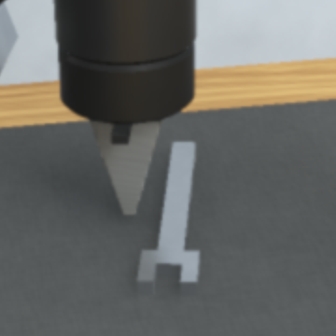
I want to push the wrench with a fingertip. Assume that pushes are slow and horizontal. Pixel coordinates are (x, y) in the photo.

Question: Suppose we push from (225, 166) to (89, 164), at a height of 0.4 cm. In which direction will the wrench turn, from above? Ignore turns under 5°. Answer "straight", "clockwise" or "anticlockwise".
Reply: anticlockwise
